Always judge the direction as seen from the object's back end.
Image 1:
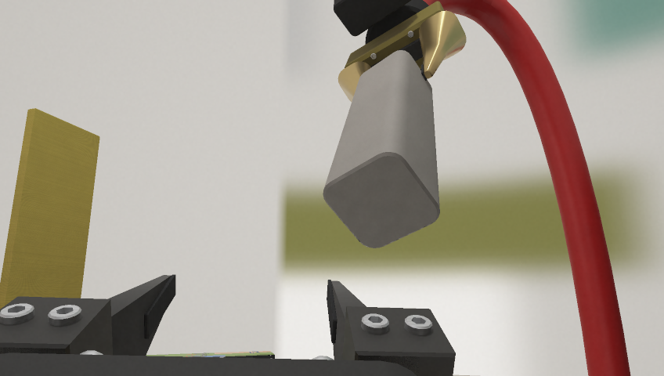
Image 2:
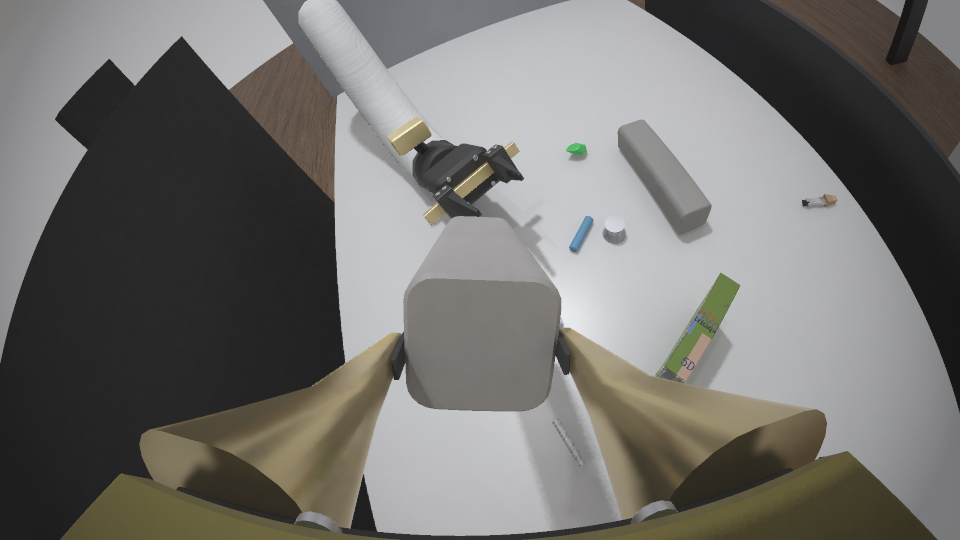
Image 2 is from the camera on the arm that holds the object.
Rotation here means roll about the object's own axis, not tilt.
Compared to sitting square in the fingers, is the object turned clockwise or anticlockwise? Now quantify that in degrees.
Clockwise, 4.0°
